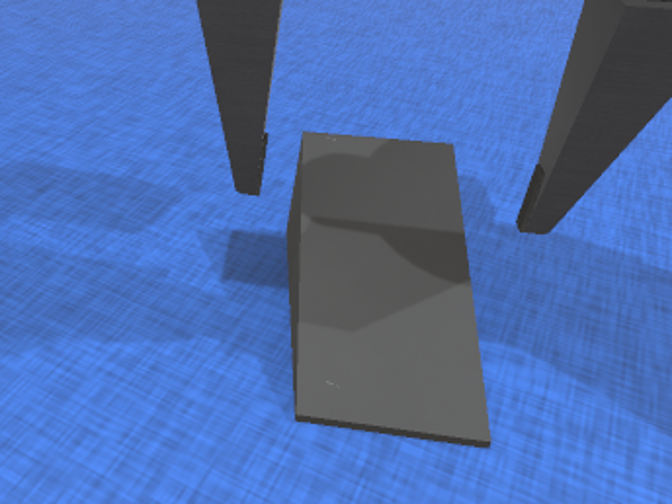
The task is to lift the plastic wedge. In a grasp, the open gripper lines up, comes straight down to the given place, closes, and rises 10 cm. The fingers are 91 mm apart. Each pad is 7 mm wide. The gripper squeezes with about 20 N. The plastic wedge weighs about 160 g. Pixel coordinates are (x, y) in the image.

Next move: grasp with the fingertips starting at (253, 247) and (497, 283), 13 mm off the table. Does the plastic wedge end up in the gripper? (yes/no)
yes
